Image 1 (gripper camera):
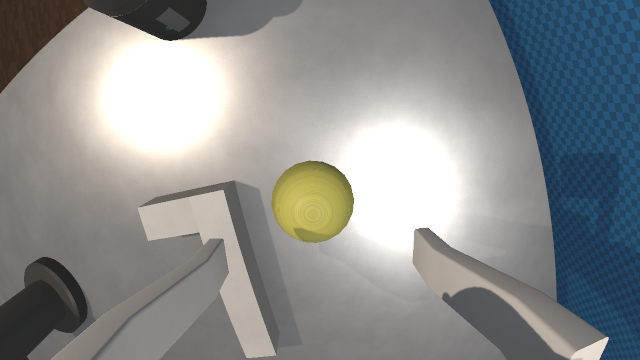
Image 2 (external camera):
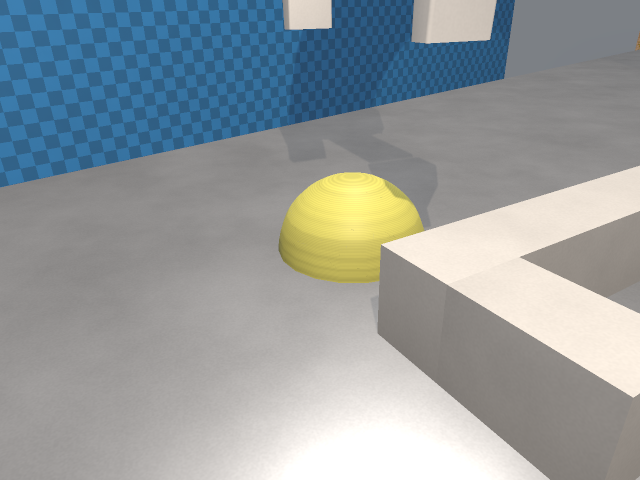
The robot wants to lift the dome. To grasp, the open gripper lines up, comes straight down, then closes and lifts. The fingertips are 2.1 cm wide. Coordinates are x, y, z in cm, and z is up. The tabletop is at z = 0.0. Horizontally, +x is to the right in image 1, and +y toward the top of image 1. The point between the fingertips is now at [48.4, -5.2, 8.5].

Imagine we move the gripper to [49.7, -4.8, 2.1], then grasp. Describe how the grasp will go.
It slips out of the fingers as they lift.

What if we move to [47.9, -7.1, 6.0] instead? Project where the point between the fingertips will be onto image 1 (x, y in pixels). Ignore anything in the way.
[310, 265]

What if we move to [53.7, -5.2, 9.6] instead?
[425, 258]

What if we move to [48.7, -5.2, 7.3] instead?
[326, 244]

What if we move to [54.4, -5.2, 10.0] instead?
[440, 261]

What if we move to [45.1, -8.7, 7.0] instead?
[266, 295]

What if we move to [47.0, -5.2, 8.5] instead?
[294, 253]

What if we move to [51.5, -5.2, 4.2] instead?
[366, 225]
